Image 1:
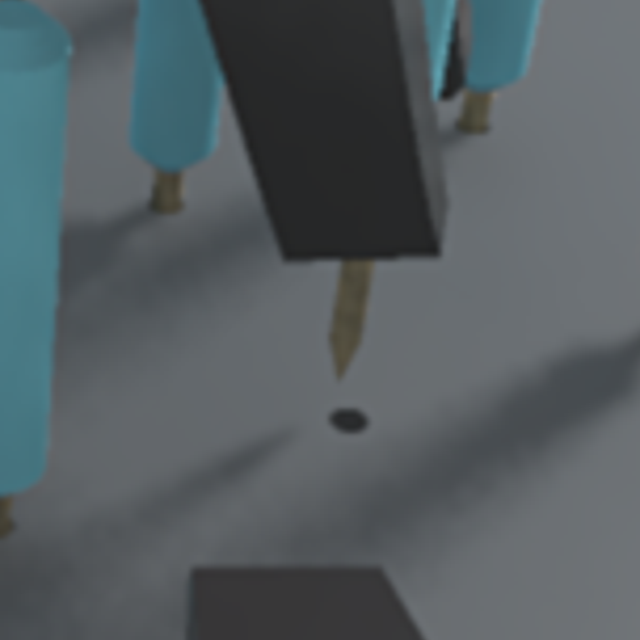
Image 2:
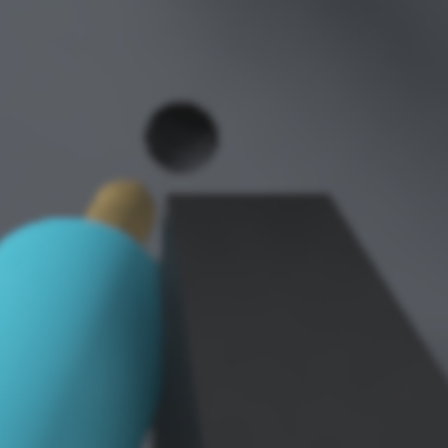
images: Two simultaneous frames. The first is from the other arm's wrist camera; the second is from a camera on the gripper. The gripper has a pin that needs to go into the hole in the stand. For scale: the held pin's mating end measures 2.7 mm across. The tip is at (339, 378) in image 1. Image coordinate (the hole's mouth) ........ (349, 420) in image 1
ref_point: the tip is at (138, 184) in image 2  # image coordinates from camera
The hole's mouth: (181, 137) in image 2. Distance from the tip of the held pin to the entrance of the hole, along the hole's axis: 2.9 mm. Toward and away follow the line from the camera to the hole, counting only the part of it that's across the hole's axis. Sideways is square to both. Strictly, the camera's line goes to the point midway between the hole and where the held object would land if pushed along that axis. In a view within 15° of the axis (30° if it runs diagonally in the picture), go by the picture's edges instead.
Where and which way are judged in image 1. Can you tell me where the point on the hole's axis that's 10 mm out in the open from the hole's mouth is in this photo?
(365, 323)
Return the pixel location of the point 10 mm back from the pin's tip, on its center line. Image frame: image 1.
(355, 279)
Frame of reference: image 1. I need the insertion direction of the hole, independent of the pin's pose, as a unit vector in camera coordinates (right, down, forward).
[-0.04, 0.66, 0.75]
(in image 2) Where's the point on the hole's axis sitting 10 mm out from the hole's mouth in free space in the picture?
(152, 203)
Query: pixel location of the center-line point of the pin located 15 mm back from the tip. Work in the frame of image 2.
(83, 298)
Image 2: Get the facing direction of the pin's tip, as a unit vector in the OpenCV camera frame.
[0.20, -0.38, 0.90]
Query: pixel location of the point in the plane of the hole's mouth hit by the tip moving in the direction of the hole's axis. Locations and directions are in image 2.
(146, 166)
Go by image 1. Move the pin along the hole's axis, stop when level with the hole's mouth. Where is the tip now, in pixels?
(334, 406)
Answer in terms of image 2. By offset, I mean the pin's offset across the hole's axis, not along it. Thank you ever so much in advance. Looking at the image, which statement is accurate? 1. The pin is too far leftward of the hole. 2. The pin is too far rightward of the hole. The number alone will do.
1
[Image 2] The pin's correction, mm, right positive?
1 mm
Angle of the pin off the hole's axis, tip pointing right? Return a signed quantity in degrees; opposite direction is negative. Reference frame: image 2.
0
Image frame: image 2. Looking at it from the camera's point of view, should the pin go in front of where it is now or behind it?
front
